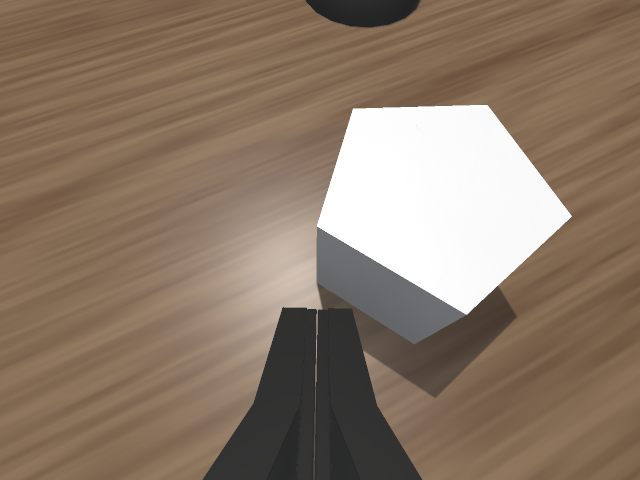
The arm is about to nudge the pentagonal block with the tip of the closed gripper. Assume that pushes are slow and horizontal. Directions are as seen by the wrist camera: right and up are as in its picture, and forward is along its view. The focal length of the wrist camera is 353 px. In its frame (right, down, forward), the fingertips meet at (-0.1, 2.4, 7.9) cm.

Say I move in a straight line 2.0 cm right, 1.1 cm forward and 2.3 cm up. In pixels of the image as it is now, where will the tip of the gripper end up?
(396, 244)

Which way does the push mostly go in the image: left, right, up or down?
up

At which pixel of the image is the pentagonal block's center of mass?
(415, 225)

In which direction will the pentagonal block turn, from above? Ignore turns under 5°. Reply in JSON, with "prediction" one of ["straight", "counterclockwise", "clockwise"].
{"prediction": "straight"}
